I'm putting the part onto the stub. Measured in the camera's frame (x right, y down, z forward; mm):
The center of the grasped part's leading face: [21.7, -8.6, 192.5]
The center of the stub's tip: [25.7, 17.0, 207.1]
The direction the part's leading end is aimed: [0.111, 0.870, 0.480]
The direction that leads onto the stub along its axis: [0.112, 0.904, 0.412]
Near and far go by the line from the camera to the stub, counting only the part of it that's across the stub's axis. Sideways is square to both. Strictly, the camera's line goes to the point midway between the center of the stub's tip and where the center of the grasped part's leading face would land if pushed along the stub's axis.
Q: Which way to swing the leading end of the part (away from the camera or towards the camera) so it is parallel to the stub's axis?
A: Towards
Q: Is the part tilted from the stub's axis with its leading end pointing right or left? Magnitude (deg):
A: 0°
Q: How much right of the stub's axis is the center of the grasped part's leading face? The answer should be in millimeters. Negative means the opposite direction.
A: 0
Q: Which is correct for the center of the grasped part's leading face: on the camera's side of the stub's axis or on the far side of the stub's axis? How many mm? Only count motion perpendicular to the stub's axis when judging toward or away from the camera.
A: 3 mm to the camera's side
